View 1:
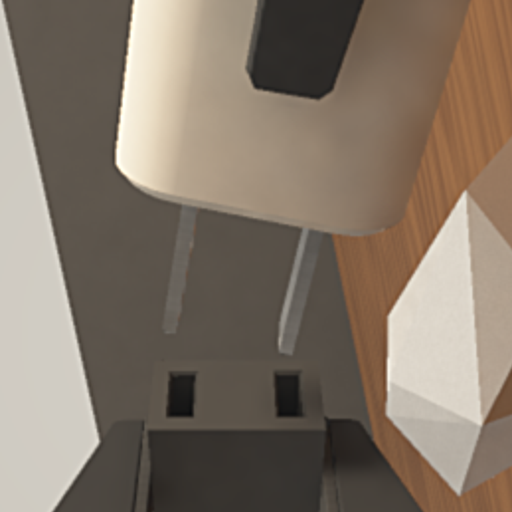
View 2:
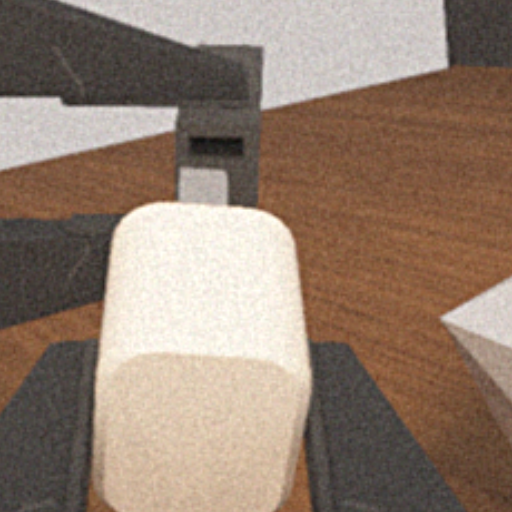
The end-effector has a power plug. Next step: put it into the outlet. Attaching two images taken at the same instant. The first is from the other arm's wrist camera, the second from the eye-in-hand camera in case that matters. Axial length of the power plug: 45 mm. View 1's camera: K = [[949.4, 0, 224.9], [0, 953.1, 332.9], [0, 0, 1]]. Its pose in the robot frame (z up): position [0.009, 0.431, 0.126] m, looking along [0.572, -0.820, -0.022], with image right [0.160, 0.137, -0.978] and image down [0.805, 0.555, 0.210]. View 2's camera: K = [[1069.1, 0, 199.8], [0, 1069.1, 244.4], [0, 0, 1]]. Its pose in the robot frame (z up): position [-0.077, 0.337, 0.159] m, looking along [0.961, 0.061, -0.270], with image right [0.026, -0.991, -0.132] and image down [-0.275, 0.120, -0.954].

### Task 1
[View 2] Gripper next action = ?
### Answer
Swing the power plug's back end 5.3 deg left and 9.8 deg towards the camera, pivoting on its leading end. Twist it 4.7 deg counterclockwise, as seen from its back end. Move the power plug 1.9 mm right and 0.5 mm away from the camera. Then guide it straight in.
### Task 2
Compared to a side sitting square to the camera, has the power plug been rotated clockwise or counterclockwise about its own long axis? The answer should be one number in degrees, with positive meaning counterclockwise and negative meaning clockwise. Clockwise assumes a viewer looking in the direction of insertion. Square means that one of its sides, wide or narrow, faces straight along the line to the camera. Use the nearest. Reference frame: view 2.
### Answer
-4.6
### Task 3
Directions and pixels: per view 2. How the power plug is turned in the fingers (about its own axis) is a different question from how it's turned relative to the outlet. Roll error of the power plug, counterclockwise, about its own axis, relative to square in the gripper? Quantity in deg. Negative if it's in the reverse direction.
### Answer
-4.7
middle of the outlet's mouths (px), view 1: (236, 393)
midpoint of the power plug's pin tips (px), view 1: (228, 329)
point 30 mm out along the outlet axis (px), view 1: (234, 165)
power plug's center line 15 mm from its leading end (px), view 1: (254, 207)
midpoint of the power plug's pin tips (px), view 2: (198, 211)
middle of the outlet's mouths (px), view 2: (215, 188)
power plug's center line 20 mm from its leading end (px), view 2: (198, 299)
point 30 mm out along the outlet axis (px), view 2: (202, 277)
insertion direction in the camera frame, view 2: [0.07, -0.41, 0.91]
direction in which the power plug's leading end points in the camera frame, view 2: [0.00, -0.57, 0.82]
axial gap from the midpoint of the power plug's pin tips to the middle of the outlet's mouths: 10.9 mm
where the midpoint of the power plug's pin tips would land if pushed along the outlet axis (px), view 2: (203, 183)
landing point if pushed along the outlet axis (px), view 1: (229, 403)
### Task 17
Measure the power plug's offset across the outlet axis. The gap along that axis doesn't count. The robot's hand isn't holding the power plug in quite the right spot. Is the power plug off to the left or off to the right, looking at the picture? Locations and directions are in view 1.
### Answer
It's off to the left.
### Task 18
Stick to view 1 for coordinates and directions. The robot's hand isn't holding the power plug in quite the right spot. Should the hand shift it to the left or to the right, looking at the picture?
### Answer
It should shift it to the right.
